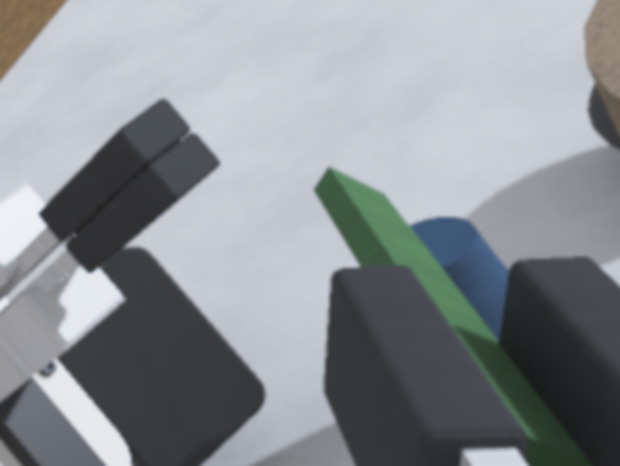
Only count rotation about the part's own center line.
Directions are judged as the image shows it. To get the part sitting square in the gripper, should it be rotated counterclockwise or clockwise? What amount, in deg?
Counterclockwise, 30 deg
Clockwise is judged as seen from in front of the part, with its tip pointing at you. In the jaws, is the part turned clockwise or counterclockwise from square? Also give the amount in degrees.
Counterclockwise, 30 deg
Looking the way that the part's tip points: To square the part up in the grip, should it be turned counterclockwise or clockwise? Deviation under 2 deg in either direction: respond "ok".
Counterclockwise
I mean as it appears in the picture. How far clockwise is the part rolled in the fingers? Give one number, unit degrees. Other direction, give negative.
30
